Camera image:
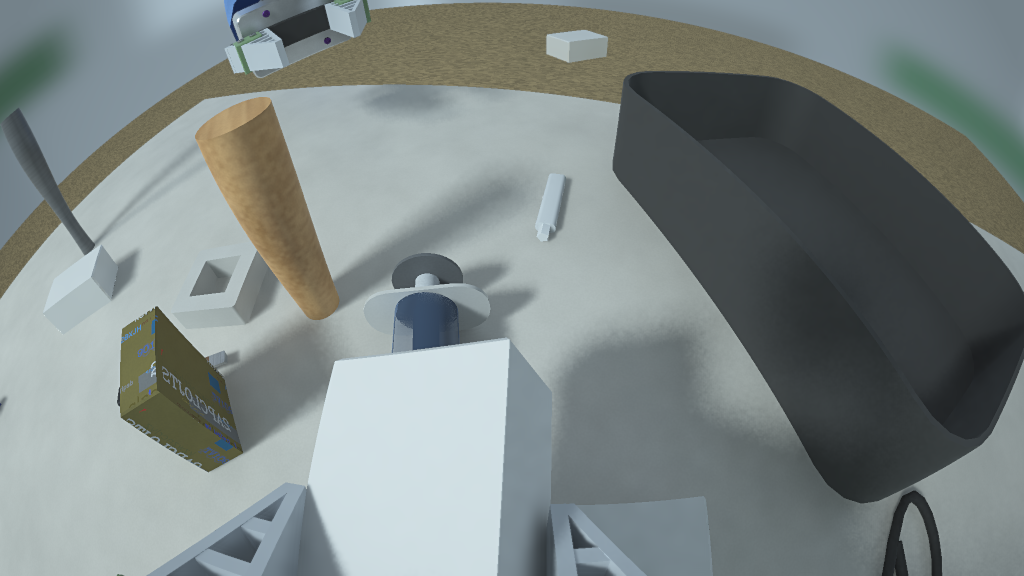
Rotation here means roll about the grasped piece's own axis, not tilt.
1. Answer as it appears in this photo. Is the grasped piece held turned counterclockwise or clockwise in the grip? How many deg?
Counterclockwise, 23 deg
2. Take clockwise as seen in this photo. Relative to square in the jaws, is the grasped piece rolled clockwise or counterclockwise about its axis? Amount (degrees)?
Counterclockwise, 23 deg
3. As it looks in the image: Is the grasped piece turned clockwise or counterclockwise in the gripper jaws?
Counterclockwise
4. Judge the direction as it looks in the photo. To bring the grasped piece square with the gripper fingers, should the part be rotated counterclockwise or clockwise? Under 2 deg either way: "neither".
Clockwise
